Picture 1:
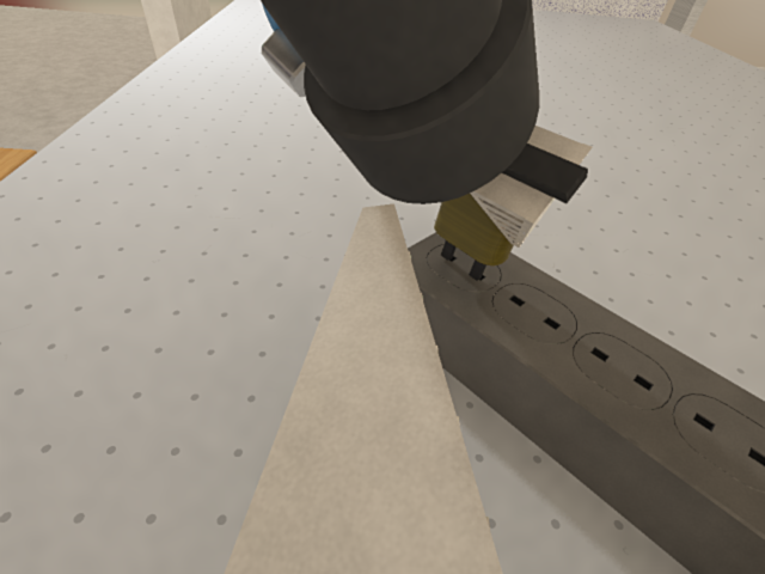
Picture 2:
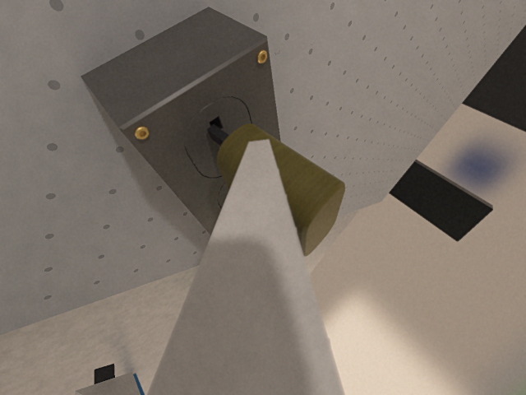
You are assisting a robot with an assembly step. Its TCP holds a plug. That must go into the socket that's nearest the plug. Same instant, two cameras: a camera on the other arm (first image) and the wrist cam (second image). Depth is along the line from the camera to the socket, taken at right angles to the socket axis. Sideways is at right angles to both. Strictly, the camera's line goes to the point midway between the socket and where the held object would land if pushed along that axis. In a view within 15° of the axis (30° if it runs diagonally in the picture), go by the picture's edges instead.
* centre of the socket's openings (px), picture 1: (463, 266)
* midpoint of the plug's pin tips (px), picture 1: (459, 267)
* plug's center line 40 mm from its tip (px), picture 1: (482, 209)
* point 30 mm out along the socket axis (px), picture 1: (474, 225)
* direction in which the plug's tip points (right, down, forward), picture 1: [-0.18, 0.75, 0.64]
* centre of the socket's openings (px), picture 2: (223, 141)
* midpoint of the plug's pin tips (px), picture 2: (218, 146)
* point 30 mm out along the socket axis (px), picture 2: (260, 176)
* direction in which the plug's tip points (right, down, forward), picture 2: [-0.71, -0.57, 0.41]
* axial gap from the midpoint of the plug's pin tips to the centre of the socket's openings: 0.9 mm
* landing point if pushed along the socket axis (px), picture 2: (217, 145)
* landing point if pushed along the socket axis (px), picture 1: (459, 268)

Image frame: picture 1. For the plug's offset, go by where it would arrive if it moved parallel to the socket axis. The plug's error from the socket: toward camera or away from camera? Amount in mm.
Toward camera, 3.2 mm.

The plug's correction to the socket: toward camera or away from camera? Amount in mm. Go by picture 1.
Away from camera, 3.2 mm.

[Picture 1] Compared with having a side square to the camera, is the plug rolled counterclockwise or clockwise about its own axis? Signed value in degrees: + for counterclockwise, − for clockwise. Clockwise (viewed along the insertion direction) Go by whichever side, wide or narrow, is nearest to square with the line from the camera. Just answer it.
-25.3

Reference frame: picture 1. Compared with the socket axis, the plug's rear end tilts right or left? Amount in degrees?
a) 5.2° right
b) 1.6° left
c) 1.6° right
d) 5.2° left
a

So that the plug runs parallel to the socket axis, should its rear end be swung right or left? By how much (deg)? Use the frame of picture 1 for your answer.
left, 5.2°

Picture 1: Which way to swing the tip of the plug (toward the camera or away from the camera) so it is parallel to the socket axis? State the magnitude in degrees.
away, 4.6°

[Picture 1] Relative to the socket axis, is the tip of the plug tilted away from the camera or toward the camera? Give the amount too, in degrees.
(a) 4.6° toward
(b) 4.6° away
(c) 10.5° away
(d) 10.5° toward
a

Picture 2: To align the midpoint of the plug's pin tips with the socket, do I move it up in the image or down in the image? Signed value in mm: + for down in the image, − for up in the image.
-3.5

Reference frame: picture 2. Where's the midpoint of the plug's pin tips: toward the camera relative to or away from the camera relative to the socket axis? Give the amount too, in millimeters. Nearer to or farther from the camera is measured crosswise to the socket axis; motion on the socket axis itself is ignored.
toward, 1.2 mm

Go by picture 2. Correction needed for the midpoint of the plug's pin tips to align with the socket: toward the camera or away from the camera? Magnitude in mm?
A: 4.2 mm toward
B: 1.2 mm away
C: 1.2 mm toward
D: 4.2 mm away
B
